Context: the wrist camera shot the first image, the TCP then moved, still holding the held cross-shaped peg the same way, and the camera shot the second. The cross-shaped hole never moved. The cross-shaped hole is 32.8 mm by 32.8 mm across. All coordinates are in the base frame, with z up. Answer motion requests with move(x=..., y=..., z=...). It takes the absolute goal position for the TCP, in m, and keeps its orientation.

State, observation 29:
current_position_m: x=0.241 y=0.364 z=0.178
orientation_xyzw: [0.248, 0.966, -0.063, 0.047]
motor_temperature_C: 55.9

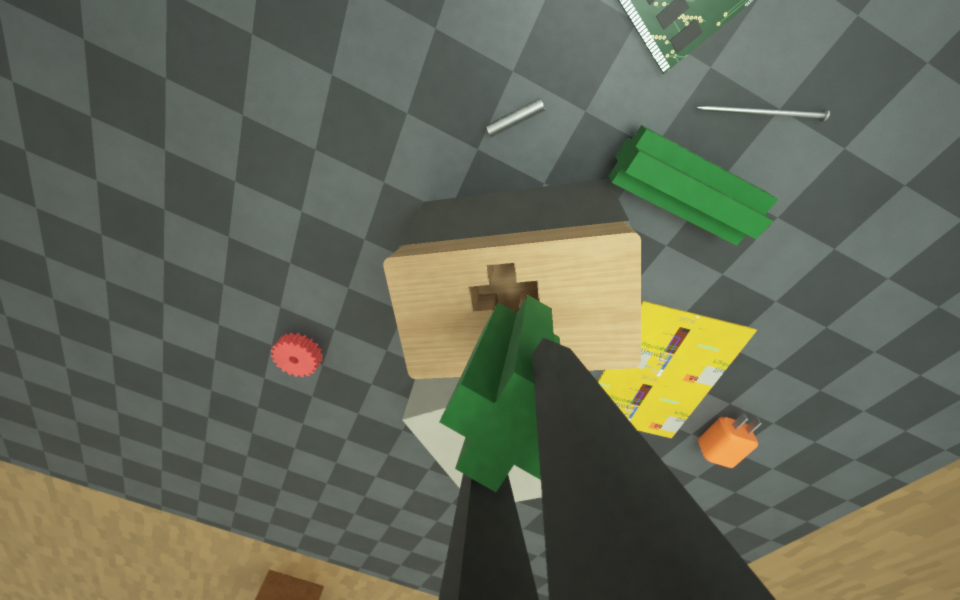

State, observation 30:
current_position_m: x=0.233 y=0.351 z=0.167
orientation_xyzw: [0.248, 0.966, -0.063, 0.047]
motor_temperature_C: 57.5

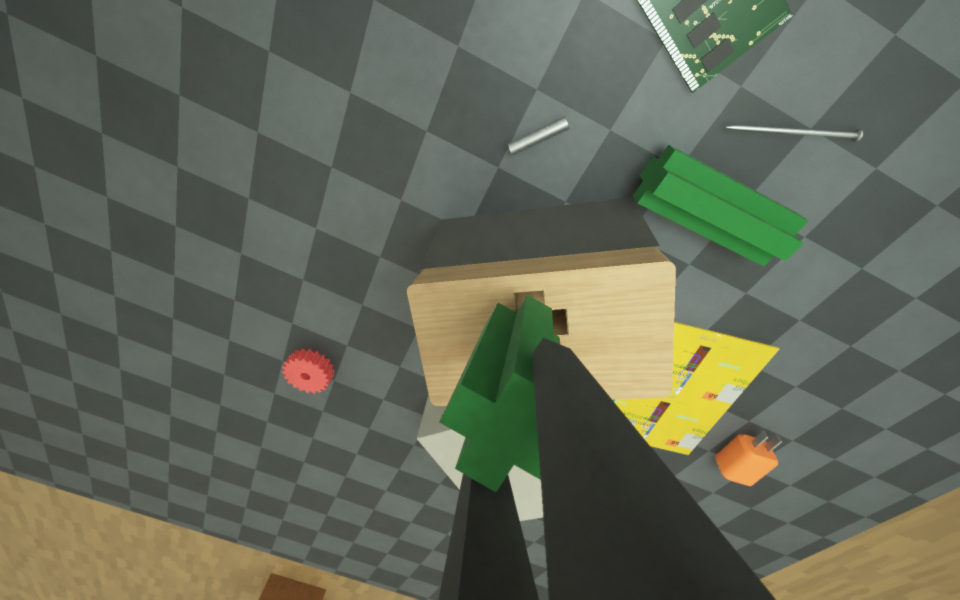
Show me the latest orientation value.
[0.248, 0.966, -0.063, 0.047]

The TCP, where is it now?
x=0.233 y=0.351 z=0.167

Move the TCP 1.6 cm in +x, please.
move(x=0.249, y=0.351, z=0.167)

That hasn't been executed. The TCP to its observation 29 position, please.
move(x=0.241, y=0.364, z=0.178)
